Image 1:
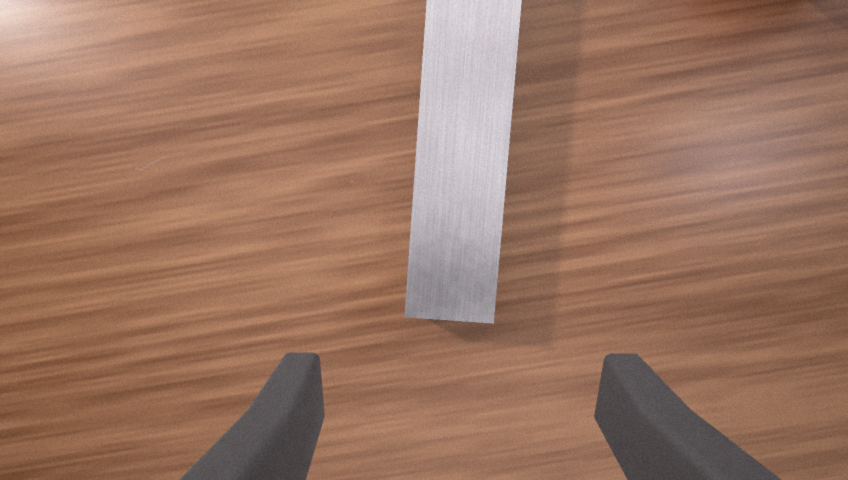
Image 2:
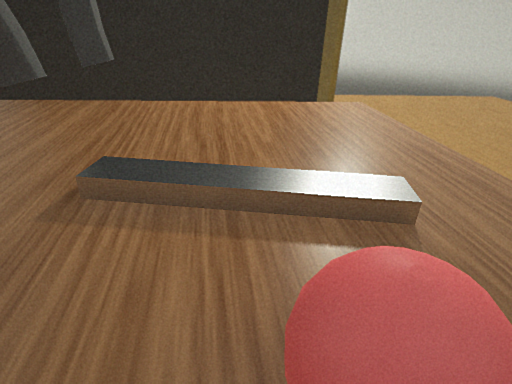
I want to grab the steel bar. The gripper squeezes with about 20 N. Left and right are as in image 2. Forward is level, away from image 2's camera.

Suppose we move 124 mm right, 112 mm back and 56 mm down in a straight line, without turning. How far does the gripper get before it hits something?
About 149 mm
